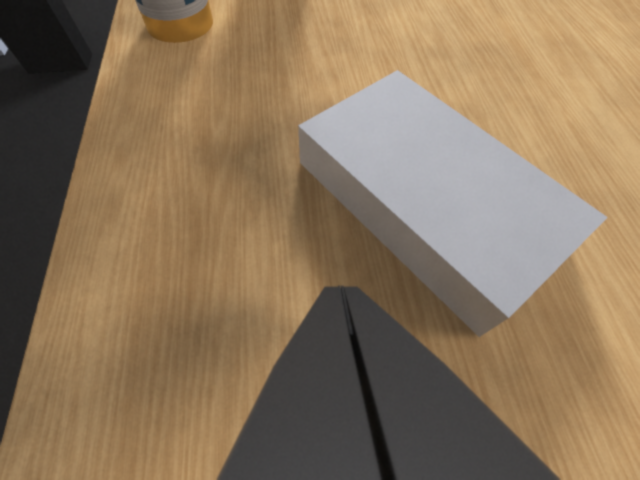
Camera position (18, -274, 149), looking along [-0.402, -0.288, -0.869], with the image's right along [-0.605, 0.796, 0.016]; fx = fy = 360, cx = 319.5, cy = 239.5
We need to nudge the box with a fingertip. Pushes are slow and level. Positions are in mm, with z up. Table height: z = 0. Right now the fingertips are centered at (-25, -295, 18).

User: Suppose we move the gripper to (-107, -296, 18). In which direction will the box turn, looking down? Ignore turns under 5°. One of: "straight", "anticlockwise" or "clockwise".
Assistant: straight
